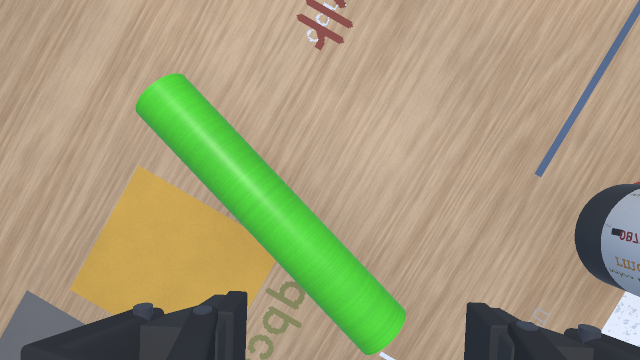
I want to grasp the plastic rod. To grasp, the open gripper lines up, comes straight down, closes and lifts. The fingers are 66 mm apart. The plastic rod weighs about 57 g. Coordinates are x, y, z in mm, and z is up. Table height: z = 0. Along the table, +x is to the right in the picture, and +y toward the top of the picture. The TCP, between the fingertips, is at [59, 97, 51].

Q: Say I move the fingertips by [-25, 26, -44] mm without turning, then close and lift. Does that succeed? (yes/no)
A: yes

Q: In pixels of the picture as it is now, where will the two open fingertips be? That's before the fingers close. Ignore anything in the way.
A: [211, 224] and [364, 231]
